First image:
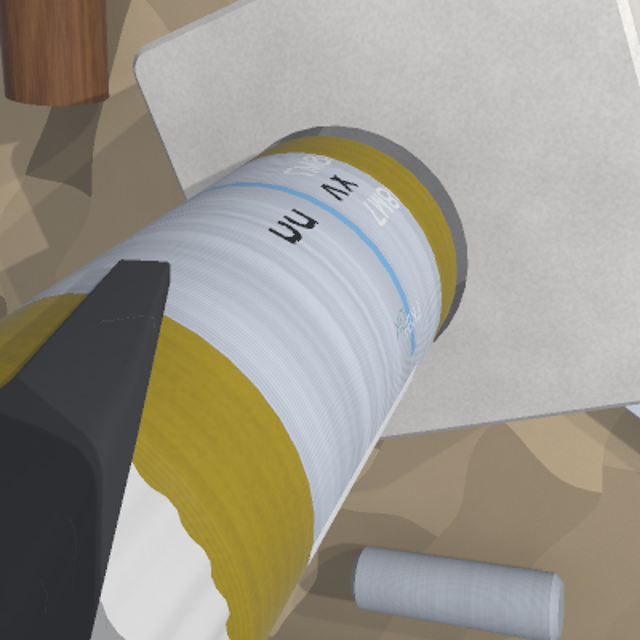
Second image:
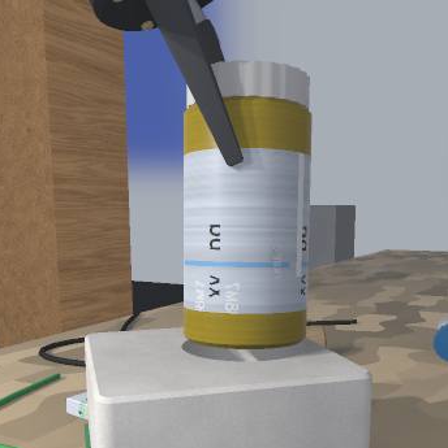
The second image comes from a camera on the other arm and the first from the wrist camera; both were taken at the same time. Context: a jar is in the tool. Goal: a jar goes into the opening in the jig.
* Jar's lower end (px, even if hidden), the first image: (335, 256)
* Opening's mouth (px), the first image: (340, 254)
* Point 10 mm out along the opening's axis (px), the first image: (322, 270)
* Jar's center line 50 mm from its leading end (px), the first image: (218, 380)
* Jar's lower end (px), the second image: (245, 338)
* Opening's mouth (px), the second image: (244, 344)
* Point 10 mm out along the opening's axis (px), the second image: (245, 321)
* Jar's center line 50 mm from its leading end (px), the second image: (246, 217)
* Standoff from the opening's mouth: 2.7 mm
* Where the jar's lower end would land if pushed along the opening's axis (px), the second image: (245, 345)
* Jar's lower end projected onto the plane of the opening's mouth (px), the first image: (339, 252)
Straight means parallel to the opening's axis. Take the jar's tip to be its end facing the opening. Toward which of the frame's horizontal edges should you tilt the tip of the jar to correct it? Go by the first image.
Toward the bottom edge
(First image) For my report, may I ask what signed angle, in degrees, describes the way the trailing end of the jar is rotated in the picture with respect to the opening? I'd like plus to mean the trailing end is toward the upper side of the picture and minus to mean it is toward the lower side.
-3°
